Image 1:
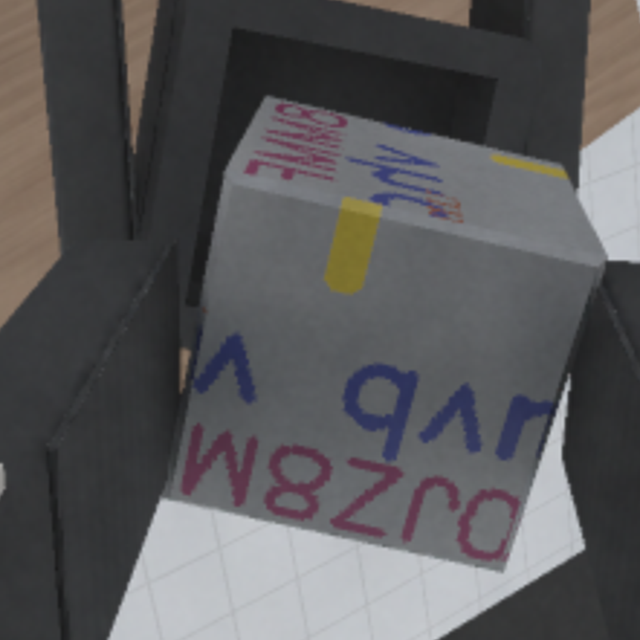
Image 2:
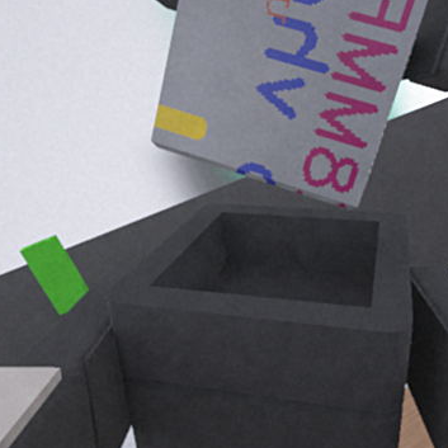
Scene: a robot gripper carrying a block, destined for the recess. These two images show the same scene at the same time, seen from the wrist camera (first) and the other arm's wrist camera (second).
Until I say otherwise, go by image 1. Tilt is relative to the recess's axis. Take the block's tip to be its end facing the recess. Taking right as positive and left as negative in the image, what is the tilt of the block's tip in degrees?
17°

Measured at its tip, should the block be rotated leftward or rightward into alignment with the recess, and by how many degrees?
Leftward, 17°

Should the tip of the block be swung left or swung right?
It should be swung left.

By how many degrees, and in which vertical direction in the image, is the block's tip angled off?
7° up

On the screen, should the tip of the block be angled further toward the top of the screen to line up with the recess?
No

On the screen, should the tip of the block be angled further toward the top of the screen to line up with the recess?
No

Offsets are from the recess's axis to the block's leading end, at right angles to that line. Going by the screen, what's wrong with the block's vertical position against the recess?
It's low

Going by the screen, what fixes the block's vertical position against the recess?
Bring it higher

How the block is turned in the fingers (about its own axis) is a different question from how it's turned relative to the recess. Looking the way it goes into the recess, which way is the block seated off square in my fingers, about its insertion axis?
Clockwise

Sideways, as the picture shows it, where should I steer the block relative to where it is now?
Further left
